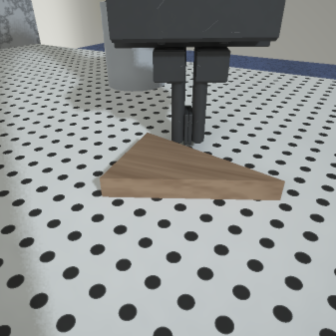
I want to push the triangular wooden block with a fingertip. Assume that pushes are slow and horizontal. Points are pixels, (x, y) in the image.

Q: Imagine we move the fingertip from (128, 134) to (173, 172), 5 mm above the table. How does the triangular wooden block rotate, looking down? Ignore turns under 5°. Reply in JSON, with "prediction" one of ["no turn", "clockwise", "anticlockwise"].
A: {"prediction": "clockwise"}
